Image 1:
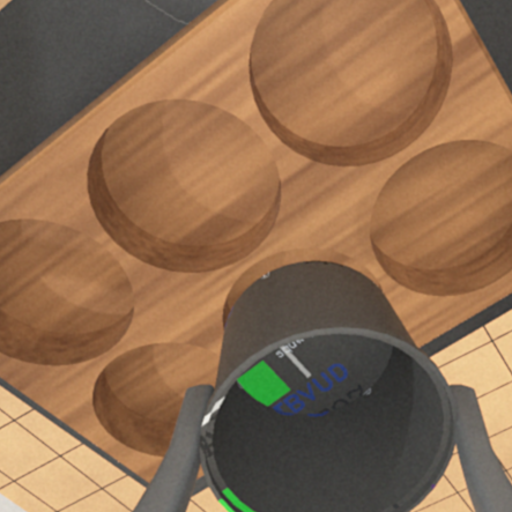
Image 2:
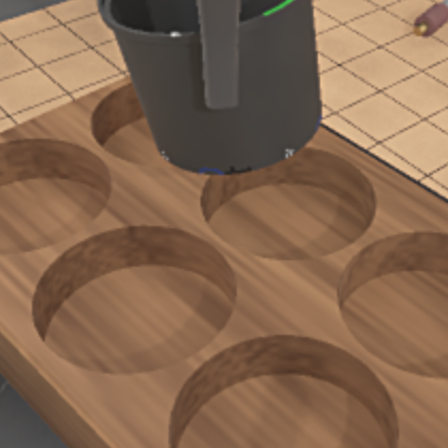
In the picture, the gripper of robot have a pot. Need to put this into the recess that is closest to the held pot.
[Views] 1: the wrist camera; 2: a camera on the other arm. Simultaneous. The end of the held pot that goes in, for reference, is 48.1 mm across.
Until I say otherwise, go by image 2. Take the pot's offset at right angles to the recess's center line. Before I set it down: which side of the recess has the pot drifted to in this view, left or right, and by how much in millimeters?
Left, 15 millimeters
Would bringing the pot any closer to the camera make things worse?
Yes
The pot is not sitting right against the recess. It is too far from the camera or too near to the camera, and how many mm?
Too near to the camera, by 2 mm.
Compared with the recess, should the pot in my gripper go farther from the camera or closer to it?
It should go farther from the camera.
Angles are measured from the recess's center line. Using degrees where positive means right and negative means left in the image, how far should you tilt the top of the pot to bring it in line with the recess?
9°
